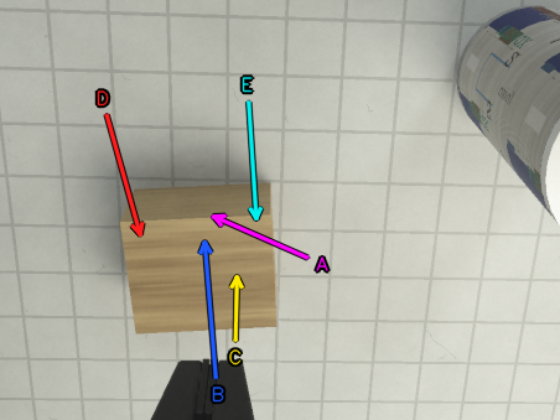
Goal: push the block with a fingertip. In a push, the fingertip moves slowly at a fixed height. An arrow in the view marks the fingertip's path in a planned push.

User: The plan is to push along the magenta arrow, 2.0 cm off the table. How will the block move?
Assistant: It slides, and turns counterclockwise by about 25° (seen from above).
